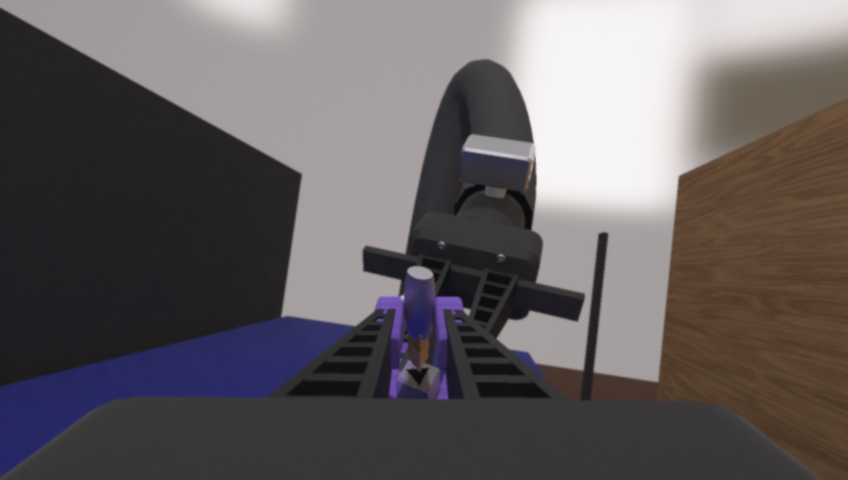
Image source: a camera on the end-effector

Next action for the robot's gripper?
It's lined up and straight, so guide it straight in.
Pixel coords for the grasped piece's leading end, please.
[418, 362]
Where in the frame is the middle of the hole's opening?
[418, 374]
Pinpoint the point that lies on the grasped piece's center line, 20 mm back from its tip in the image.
[419, 325]
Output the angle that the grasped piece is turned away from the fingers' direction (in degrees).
64
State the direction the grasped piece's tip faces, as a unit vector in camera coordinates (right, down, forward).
[-0.02, 0.81, 0.58]
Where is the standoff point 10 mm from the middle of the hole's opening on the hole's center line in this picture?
[418, 356]
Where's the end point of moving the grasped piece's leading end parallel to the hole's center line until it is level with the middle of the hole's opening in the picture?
[418, 373]
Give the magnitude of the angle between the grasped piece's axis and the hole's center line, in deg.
0
